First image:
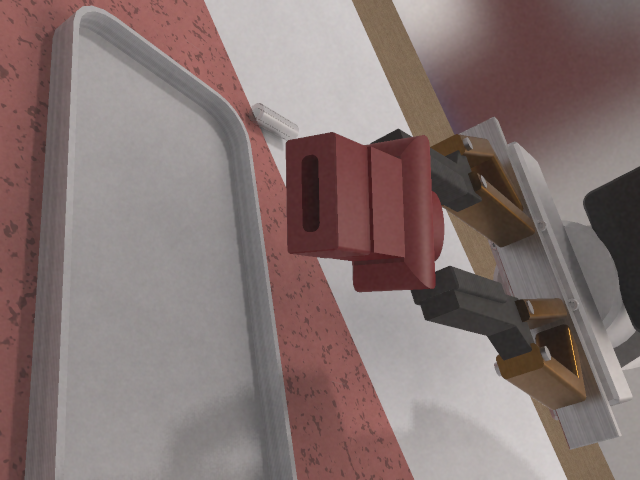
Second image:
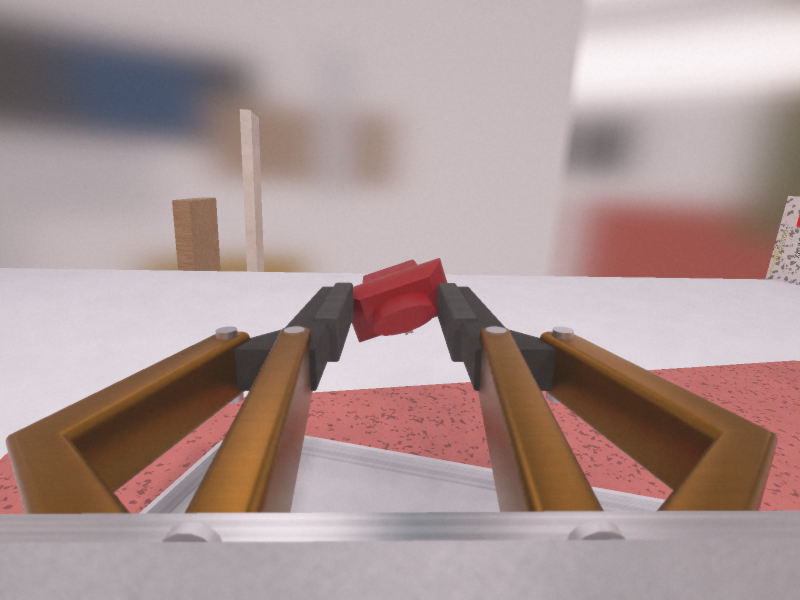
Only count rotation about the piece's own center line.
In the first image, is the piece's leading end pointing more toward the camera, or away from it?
Toward
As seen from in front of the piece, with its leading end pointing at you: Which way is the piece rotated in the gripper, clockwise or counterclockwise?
Clockwise
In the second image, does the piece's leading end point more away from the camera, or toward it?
Away
